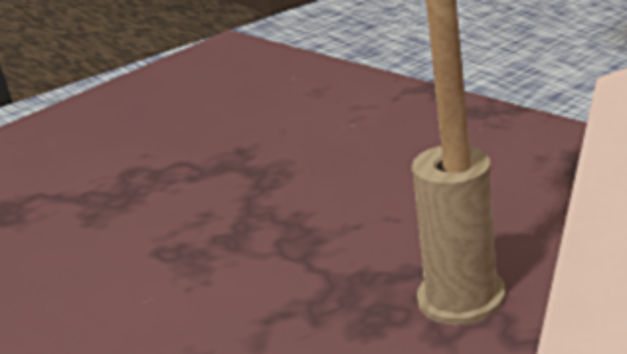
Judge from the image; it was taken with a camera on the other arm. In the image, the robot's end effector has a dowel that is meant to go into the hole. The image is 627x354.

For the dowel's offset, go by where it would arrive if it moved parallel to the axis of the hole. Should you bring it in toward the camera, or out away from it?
Out away from it

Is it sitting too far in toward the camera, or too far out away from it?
Too far in toward the camera

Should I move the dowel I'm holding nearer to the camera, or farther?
I should move it farther.

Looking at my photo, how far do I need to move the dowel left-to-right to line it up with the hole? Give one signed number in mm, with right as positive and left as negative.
-1.4 mm

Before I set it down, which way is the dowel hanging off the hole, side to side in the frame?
Right

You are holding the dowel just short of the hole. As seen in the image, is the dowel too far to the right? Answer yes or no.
Yes
